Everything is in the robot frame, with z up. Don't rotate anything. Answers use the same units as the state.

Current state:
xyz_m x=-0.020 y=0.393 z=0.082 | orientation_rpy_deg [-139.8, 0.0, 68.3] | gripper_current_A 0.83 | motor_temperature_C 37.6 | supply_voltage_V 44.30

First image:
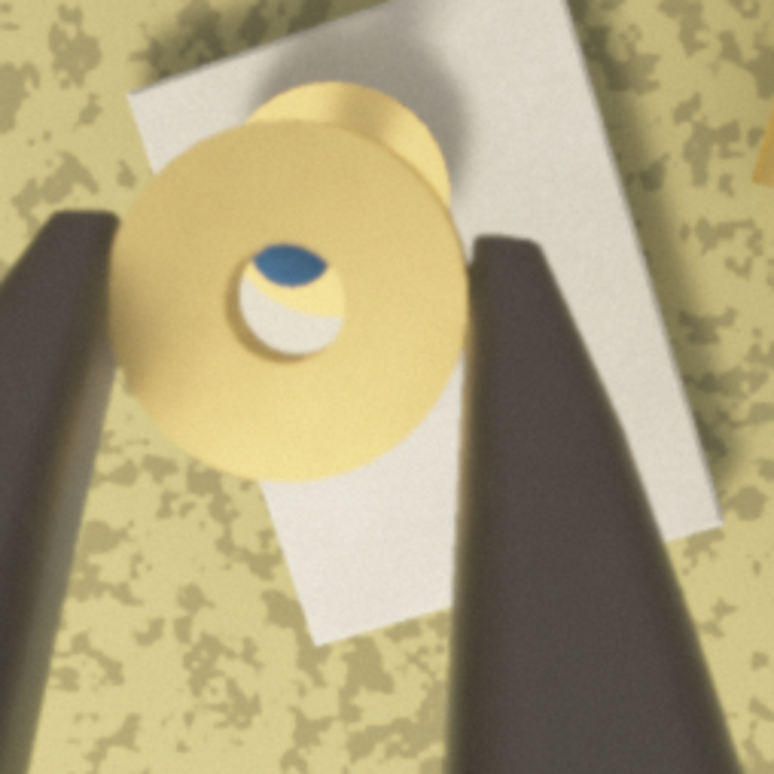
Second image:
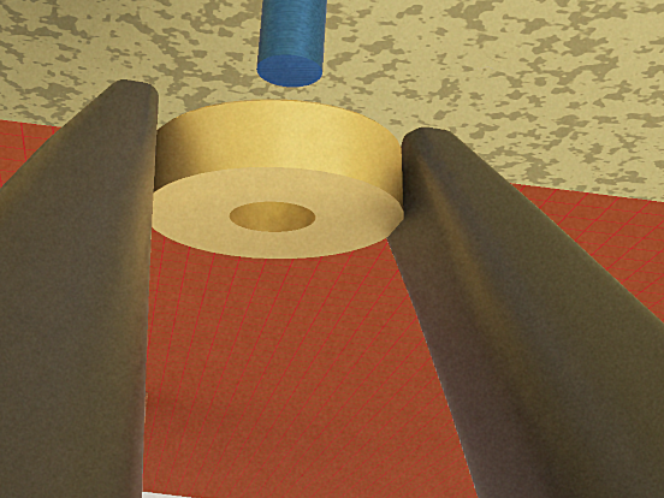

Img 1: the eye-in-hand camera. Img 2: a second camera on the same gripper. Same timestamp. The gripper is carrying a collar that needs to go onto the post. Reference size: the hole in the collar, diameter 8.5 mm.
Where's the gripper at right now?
x=-0.020 y=0.393 z=0.082

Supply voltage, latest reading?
44.30 V
